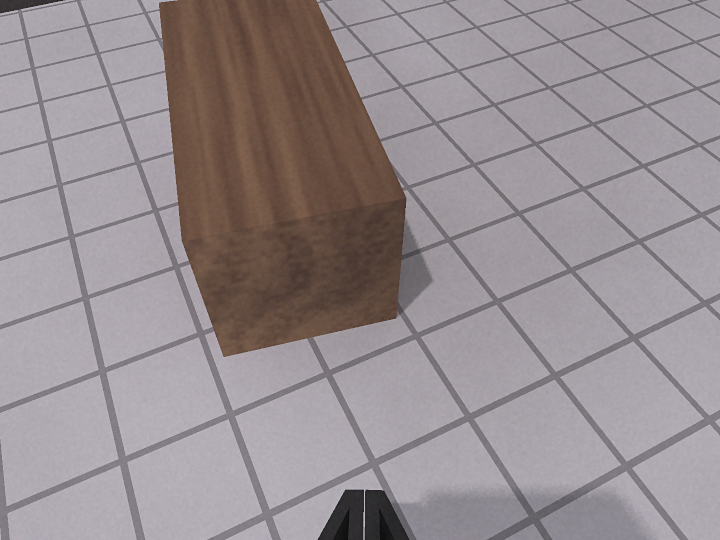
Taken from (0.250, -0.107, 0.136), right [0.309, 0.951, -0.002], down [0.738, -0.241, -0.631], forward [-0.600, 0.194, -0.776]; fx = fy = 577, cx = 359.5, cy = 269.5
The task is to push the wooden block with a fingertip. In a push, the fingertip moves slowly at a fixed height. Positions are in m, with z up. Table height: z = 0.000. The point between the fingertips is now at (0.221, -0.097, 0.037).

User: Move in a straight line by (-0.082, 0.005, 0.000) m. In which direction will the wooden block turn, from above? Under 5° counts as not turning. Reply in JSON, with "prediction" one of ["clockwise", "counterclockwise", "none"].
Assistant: {"prediction": "none"}

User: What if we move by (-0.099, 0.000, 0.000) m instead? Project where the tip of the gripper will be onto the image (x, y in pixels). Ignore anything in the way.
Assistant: (248, 142)

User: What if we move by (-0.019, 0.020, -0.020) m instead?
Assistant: (425, 417)

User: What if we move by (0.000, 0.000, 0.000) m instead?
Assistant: (365, 503)

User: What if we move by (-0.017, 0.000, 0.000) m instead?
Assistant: (335, 413)
